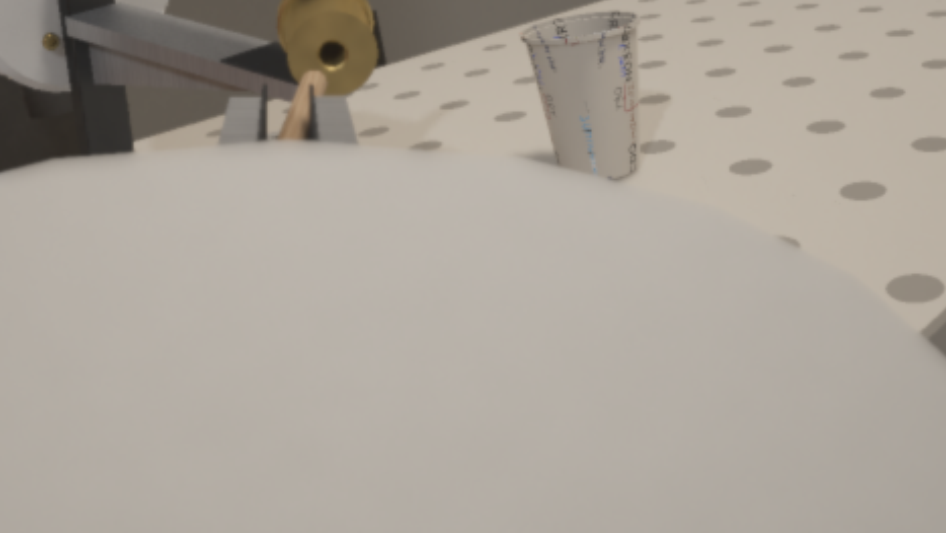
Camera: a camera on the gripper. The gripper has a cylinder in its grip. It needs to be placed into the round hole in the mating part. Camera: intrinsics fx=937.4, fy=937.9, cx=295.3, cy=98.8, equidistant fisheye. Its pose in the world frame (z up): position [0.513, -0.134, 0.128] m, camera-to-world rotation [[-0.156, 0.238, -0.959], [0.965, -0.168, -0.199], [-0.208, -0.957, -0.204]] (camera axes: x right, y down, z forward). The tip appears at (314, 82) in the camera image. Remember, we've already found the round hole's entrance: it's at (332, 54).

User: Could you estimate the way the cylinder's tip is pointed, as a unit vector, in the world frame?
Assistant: [-1.00, -0.03, 0.06]
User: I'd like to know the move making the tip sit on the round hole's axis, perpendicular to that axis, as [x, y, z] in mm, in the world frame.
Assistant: [-0.6, 4.0, 0.4]
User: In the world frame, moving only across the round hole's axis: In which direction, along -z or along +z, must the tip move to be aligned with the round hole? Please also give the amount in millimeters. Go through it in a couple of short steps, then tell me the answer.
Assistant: Move right ≈ 4.0 mm, along [-0.17, 0.99, 0.00]
Move to the far side ≈ -0.4 mm, along [-0.15, -0.02, -0.99]
z: 4.0 × 0.0 + -0.4 × -0.99 = 0.4 mm
=> +z, 0.4 mm
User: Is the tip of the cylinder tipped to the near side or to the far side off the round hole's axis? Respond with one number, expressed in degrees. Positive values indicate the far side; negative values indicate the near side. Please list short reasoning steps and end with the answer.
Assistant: Tip at (314, 82)
20 mm back along its center line: (301, 119)
If it were straight, that would be at (322, 127)
The difference has a component of 11.9 px to the near side
At about 6.38 px/mm, that's 11.9 / 6.38 = 1.9 mm
Its back end leans asin(1.9 / 20) = 5° that way, so its tip points to the far side
=> +5
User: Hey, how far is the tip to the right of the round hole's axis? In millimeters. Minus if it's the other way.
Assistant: -4.0
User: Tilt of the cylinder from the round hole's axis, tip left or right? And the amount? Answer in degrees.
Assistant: right, 8 deg
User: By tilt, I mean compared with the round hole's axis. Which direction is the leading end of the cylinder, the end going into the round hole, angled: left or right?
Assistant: right
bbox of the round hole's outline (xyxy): [319, 41, 346, 67]
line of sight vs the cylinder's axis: 17 deg
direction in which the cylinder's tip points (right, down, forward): [0.12, -0.29, 0.95]
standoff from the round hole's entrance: 10.8 mm
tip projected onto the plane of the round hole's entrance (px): (310, 61)
